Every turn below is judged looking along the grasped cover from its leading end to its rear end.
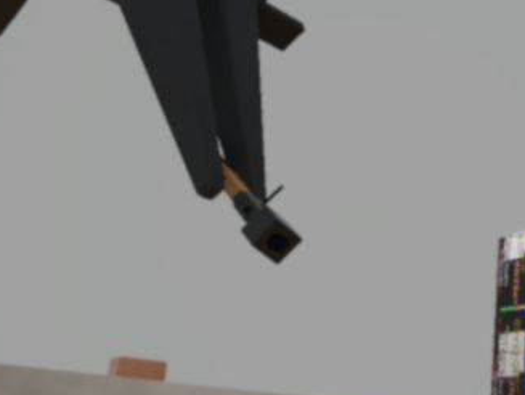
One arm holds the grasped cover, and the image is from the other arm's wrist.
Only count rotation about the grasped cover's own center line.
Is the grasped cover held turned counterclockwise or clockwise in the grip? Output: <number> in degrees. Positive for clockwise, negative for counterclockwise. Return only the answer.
17
